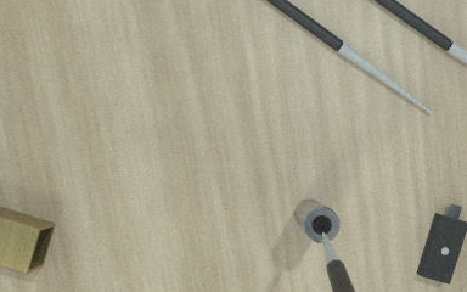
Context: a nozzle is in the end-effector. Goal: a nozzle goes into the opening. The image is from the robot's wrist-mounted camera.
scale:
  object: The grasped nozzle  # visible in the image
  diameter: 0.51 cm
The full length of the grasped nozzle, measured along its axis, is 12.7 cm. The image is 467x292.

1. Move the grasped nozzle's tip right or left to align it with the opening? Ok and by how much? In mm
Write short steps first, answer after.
Leading end at [323, 233], opening at [321, 225]
Gap along the axis ≈ 6.2 mm
Pushed straight in, it lands at [321, 231]
Its miss has a component of 0.1 px left
Scale that way ≈ 2.7 px/mm
Offset = 0.1 / 2.7 = 0.0 mm
So: 0.0 mm

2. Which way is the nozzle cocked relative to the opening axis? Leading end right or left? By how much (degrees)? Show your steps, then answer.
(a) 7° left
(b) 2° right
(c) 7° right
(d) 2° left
Leading end at [323, 233]
50 mm back along its center line: [335, 268]
If it were straight, that would be at [343, 254]
The difference has a component of 7.6 px left
At about 3.56 px/mm, that's 7.6 / 3.56 = 2.1 mm
Its rear end leans asin(2.1 / 50) = 2° that way, so its leading end points right
So: b

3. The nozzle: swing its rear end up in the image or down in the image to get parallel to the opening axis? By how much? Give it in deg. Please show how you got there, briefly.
Leading end at [323, 233]
50 mm back along its center line: [335, 268]
If it were straight, that would be at [343, 254]
The difference has a component of 13.9 px down in the image
At about 3.54 px/mm, that's 13.9 / 3.54 = 3.9 mm
Its rear end leans asin(3.9 / 50) = 4° that way, so its leading end points up in the image
So: 4° up

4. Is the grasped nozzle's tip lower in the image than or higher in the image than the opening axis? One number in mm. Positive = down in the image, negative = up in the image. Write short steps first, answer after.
Leading end at [323, 233], opening at [321, 225]
Gap along the axis ≈ 6.2 mm
Pushed straight in, it lands at [321, 231]
Its miss has a component of 6.7 px down in the image
Scale that way ≈ 2.7 px/mm
Offset = 6.7 / 2.7 = 2.5 mm
So: 2.5
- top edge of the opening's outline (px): [321, 215]
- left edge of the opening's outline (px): [311, 225]
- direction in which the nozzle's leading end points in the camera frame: [-0.11, -0.22, 0.97]
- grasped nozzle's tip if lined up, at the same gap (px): [323, 226]
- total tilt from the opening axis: 5°
